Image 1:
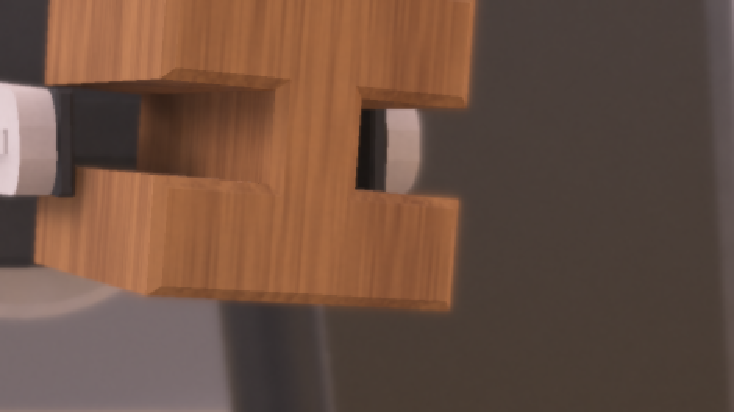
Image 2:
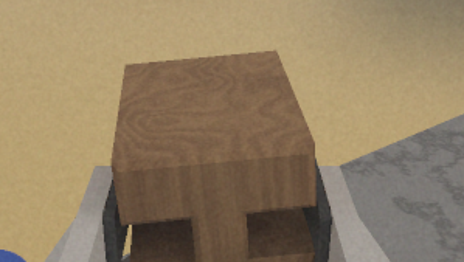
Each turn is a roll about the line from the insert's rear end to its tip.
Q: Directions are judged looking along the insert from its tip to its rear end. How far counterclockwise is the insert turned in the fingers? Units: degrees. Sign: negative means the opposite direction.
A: -4
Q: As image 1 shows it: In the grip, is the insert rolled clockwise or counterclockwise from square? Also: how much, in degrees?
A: 4° clockwise
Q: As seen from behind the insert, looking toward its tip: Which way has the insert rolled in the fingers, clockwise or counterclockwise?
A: counterclockwise
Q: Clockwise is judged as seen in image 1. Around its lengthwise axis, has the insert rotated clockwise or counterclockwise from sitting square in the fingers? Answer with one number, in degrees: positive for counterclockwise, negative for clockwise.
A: -4
